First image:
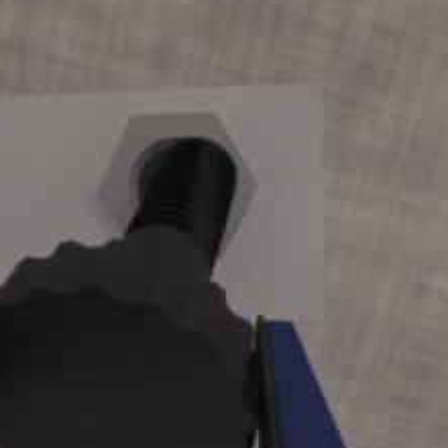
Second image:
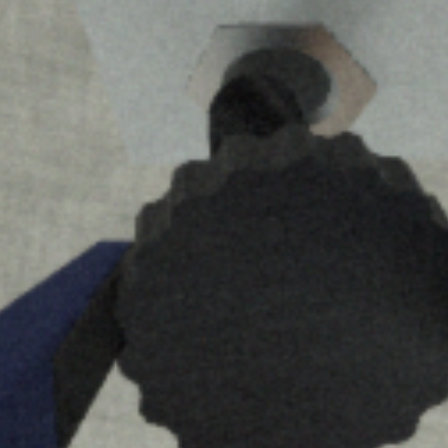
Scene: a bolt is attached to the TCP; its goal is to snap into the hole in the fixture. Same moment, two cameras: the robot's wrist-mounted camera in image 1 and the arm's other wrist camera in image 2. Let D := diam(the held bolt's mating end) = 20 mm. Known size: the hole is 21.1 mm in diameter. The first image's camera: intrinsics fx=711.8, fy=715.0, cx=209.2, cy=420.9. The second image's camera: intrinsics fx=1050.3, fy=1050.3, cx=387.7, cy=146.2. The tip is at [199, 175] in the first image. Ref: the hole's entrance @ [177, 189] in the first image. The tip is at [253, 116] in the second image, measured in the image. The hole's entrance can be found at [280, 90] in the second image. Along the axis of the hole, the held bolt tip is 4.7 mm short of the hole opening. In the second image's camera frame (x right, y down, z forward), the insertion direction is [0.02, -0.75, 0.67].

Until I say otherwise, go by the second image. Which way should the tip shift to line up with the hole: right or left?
Right

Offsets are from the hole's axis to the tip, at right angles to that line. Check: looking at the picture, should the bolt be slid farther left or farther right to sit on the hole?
Farther right
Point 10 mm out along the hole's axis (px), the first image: [178, 186]

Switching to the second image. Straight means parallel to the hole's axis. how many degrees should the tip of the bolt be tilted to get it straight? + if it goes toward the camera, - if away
+30°

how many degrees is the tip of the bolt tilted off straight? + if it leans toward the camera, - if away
-30°
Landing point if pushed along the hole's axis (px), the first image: [199, 176]
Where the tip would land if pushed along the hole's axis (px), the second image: [256, 100]
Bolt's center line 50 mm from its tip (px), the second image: [274, 208]
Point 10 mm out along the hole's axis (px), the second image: [276, 125]

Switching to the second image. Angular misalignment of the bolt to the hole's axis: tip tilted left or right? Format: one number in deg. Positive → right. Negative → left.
-7

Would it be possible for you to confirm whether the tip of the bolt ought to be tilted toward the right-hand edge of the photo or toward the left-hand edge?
It ought to be tilted toward the right-hand edge.
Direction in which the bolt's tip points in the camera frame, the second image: [-0.19, -0.33, 0.92]

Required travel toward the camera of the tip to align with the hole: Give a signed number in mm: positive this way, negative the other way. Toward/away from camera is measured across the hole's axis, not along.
4.0

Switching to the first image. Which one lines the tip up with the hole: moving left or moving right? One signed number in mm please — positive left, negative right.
5.5

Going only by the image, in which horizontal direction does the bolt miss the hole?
Rightward
